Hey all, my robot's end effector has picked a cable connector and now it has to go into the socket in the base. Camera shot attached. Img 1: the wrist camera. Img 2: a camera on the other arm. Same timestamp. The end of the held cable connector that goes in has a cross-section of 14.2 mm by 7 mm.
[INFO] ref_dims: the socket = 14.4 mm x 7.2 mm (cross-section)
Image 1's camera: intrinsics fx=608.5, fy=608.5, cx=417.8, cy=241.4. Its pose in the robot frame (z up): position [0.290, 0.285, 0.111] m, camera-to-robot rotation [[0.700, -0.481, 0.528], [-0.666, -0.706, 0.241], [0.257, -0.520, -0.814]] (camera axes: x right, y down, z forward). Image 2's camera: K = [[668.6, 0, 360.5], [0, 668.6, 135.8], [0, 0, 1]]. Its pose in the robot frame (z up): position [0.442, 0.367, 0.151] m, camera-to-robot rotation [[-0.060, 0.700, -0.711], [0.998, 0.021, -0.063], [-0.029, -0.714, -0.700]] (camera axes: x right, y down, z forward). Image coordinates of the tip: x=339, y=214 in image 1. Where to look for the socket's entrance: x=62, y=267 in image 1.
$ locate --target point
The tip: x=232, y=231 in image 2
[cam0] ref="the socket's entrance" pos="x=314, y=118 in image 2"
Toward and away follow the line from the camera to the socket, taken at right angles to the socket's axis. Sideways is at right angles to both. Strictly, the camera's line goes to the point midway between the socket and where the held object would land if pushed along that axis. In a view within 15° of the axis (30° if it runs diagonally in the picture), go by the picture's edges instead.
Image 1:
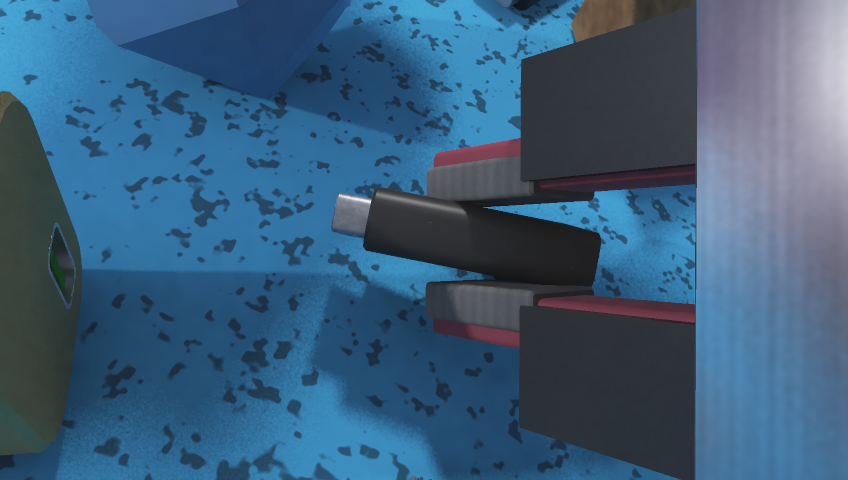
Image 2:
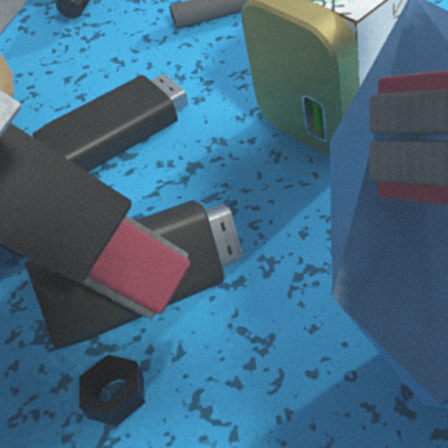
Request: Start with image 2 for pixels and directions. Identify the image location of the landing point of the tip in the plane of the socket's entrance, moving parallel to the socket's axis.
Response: x=343, y=133
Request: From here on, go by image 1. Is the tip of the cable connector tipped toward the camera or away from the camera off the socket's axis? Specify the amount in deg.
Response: Away, 17 deg
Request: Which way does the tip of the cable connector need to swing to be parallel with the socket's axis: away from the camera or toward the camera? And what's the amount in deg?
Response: Toward, 17 deg
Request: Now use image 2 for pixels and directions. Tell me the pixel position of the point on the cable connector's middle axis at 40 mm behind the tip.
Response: x=65, y=296
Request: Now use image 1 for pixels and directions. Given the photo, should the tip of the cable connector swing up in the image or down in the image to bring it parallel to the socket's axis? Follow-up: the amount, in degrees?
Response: Down, 11 deg
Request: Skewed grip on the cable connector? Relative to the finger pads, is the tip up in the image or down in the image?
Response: Up
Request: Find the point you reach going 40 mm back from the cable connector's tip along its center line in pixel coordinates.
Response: x=552, y=256
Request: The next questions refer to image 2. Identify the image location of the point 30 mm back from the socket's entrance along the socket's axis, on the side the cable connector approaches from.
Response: x=241, y=179
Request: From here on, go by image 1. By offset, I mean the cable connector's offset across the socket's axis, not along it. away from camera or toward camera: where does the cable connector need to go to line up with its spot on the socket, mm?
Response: toward camera, 5.4 mm
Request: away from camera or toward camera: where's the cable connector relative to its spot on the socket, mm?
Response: away from camera, 5.4 mm
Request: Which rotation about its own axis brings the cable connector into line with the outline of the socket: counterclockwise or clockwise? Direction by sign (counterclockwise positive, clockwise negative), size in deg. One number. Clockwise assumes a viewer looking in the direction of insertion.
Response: -31
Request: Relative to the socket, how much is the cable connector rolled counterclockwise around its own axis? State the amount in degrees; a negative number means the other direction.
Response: 31
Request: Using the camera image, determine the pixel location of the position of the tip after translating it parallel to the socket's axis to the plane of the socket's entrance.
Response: x=71, y=208
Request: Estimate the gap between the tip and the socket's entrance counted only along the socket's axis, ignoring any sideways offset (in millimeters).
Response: 43.8 mm
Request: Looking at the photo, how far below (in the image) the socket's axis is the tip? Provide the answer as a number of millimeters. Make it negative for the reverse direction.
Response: -9.3
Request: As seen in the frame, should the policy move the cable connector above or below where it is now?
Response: Below
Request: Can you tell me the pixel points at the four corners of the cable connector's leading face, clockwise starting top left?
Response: x=337, y=191, x=347, y=199, x=340, y=234, x=329, y=230
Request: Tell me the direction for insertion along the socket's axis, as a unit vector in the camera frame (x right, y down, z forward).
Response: [-0.95, -0.01, -0.30]
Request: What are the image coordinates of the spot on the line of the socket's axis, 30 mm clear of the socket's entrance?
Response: x=263, y=266
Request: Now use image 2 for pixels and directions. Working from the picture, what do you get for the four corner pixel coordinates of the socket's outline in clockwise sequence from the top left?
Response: x=303, y=95, x=322, y=105, x=325, y=141, x=307, y=131
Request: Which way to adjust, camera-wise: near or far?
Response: Far.
